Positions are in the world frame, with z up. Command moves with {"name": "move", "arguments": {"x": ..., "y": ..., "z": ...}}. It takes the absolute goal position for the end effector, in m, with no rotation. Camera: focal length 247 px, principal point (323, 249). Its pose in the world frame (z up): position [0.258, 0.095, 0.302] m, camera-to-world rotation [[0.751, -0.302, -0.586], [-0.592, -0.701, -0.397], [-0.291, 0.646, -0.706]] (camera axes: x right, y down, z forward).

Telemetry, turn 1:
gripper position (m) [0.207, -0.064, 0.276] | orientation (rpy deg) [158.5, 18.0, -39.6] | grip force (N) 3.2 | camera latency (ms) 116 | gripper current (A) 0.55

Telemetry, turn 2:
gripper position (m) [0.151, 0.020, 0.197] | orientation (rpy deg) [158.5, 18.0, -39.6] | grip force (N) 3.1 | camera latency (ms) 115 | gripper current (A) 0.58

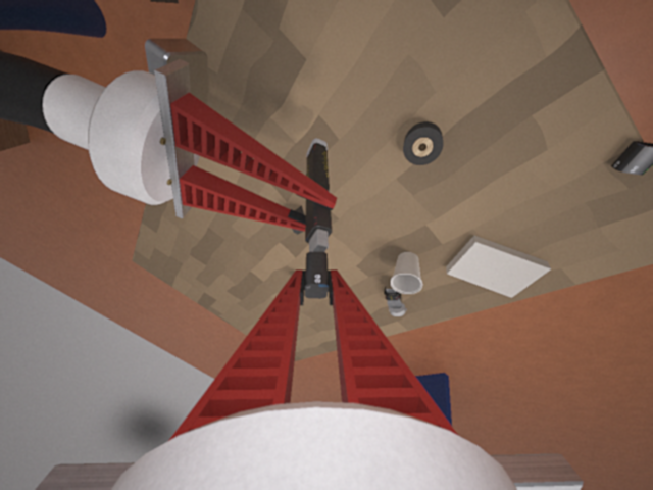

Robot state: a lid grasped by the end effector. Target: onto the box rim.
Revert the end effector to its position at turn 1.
{"name": "move", "arguments": {"x": 0.207, "y": -0.064, "z": 0.276}}

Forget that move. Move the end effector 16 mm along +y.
{"name": "move", "arguments": {"x": 0.151, "y": 0.036, "z": 0.197}}
